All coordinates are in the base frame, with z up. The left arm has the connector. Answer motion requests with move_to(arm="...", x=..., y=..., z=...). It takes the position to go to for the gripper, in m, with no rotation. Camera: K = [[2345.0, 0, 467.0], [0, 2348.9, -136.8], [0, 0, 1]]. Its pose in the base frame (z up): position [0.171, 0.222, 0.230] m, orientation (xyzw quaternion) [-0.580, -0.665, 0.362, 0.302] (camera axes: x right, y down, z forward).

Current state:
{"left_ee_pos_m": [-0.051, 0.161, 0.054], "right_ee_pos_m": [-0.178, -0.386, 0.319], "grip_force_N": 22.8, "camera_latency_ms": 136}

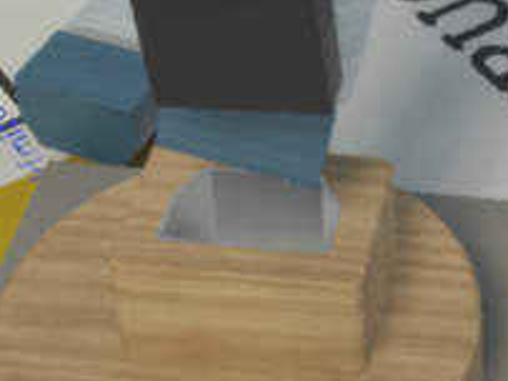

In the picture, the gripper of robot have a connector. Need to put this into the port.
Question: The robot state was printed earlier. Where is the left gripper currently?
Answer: [-0.051, 0.161, 0.054]

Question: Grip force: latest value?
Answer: 22.8 N

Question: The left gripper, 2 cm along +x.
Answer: move_to(arm="left", x=-0.031, y=0.161, z=0.054)
